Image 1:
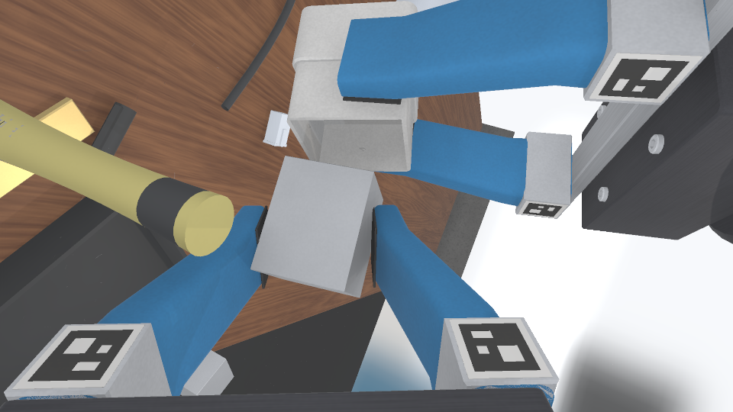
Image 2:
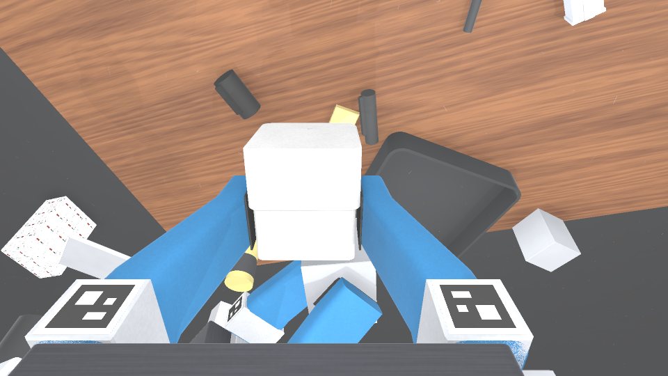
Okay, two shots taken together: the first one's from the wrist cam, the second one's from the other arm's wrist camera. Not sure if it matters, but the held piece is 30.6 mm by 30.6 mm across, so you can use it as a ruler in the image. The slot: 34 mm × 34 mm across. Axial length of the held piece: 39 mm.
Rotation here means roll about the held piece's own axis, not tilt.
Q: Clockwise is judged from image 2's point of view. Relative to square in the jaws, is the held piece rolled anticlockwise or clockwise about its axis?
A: clockwise
